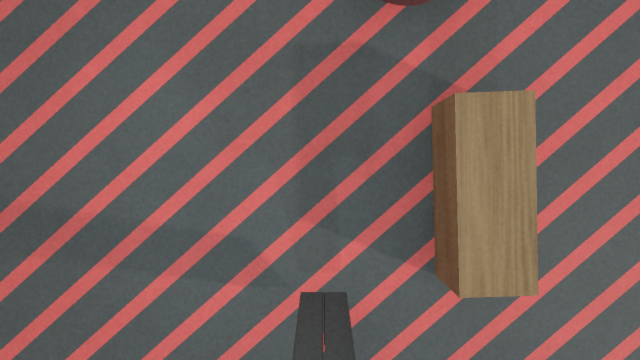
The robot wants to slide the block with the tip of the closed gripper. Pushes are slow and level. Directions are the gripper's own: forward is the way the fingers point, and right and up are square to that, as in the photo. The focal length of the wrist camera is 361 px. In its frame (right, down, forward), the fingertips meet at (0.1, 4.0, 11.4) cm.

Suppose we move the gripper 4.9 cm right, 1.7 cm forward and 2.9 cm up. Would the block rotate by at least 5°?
Yes.

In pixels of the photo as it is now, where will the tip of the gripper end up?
(479, 198)
